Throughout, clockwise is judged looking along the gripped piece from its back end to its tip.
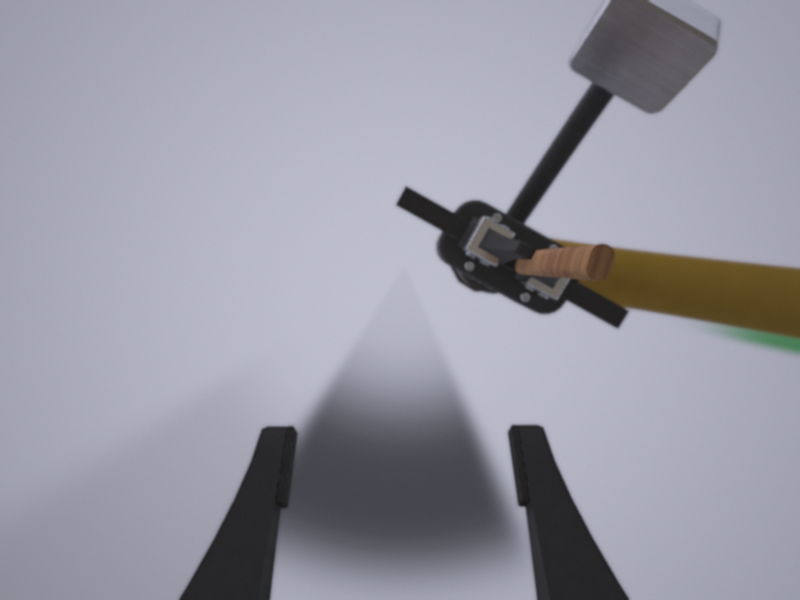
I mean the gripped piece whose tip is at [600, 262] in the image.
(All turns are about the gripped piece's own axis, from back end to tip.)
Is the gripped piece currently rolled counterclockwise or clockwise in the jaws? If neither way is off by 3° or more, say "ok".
Clockwise
